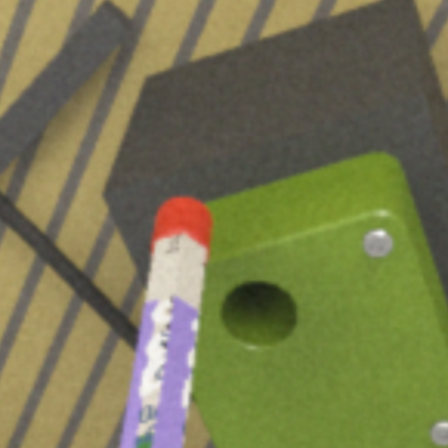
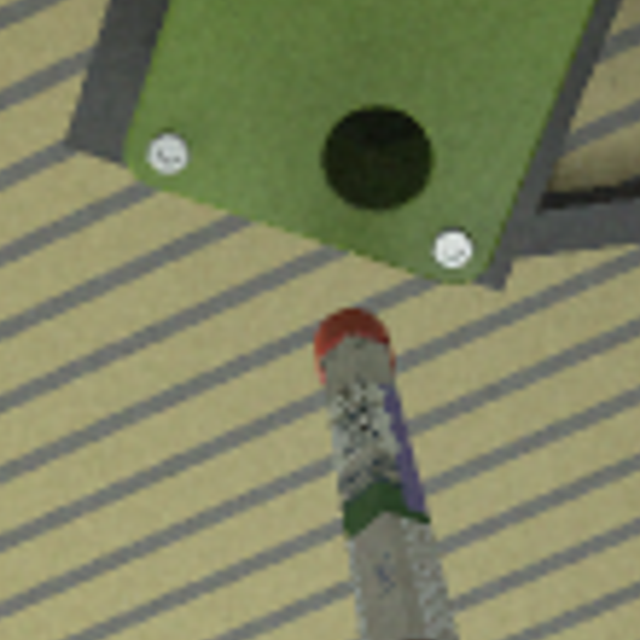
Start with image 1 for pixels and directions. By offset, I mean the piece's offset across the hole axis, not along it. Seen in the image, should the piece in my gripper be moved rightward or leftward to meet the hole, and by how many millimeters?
Rightward, 15.5 mm

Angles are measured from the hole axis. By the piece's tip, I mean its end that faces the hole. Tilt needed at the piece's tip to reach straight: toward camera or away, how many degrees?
Away, 7°

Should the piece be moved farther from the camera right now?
Yes

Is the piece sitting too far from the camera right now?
No

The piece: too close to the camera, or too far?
Too close

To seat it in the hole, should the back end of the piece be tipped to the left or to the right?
left

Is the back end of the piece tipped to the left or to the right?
right

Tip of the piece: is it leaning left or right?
Left.
